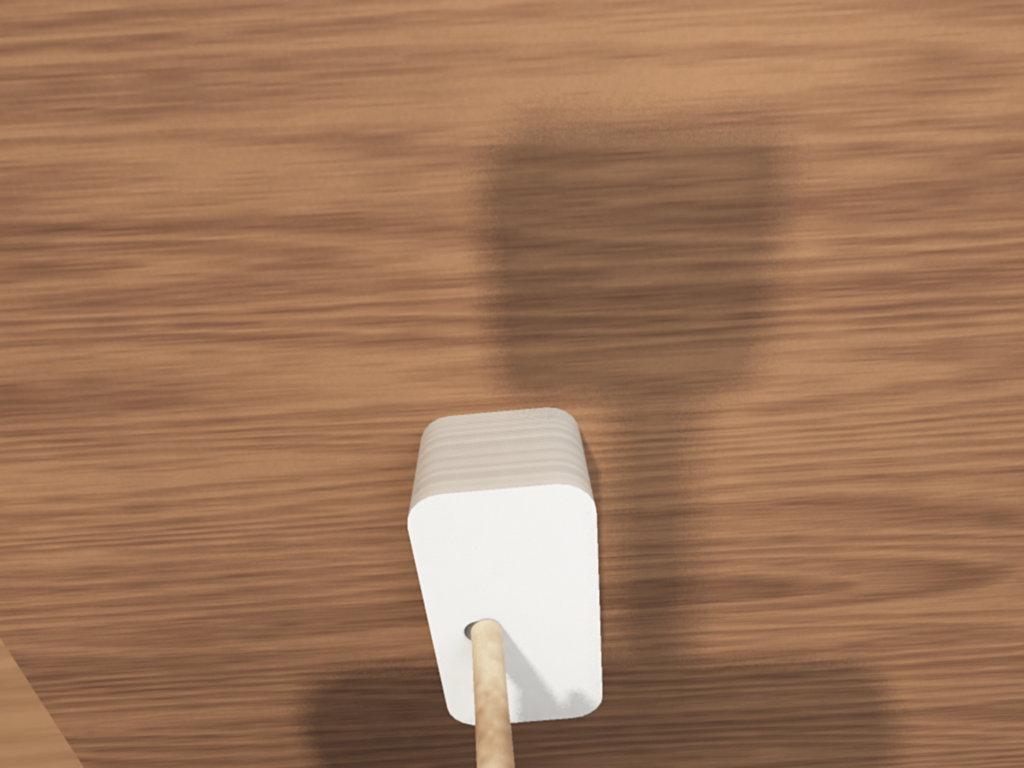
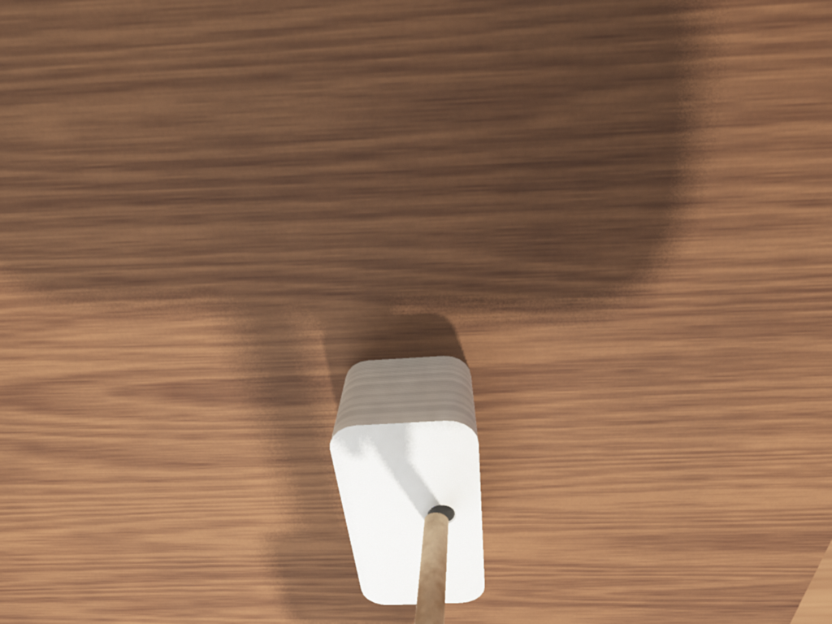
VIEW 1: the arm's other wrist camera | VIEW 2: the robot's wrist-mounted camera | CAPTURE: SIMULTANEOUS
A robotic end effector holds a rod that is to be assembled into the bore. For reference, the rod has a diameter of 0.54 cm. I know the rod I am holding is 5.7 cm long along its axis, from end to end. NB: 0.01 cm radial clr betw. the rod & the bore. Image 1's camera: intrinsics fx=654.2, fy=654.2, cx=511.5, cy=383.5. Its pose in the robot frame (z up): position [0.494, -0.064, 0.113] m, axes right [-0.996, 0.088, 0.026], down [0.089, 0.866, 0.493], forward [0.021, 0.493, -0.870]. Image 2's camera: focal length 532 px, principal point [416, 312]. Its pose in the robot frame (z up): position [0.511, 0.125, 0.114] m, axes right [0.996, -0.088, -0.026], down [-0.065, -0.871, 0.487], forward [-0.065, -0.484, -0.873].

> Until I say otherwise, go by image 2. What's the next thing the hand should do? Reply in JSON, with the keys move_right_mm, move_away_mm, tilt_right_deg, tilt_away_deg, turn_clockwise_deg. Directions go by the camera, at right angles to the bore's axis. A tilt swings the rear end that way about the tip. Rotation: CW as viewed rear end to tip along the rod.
{"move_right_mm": 1.2, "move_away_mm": -1.3, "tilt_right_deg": 4, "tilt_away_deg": 1, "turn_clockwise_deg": 0}
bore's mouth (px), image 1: [479, 633]
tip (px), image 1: [486, 629]
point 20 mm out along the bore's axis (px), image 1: [477, 743]
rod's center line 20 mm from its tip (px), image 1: [493, 739]
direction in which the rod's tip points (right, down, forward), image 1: [-0.09, -0.50, 0.86]
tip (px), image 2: [436, 520]
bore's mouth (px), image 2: [441, 514]
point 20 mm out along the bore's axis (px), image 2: [443, 603]
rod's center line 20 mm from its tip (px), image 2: [430, 608]
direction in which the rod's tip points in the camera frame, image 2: [0.09, -0.48, 0.87]
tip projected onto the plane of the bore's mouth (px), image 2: [436, 519]
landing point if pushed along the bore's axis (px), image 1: [486, 627]

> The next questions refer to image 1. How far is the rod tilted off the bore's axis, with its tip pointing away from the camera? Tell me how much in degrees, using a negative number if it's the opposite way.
-0.3
